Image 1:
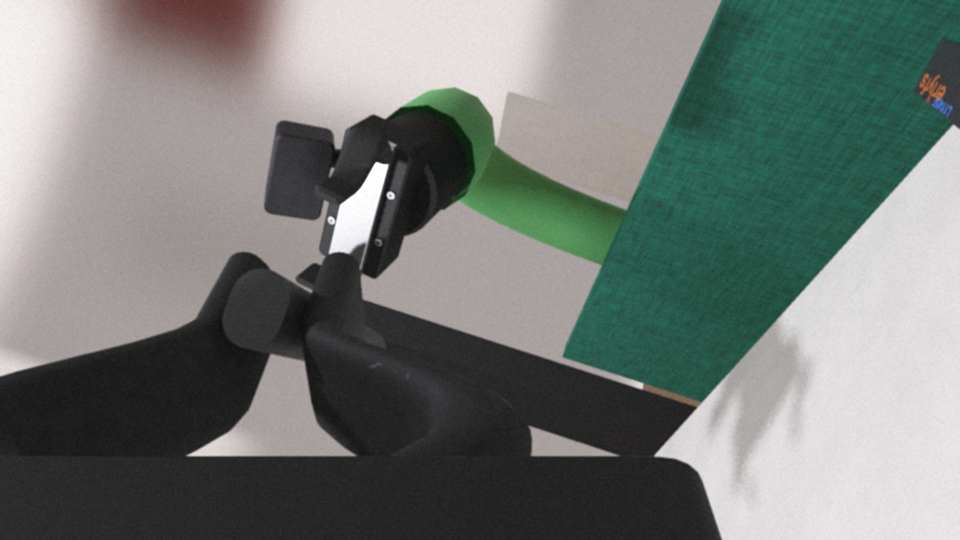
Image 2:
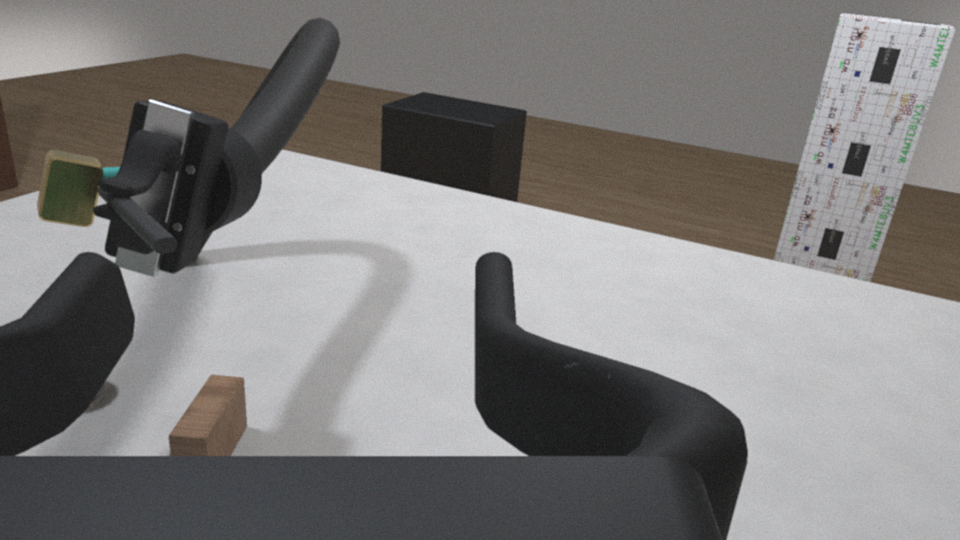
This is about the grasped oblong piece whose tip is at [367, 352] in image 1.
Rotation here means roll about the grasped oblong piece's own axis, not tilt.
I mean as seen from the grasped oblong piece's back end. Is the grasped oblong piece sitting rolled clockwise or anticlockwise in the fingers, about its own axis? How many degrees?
clockwise, 18°
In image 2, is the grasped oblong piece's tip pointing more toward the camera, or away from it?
toward
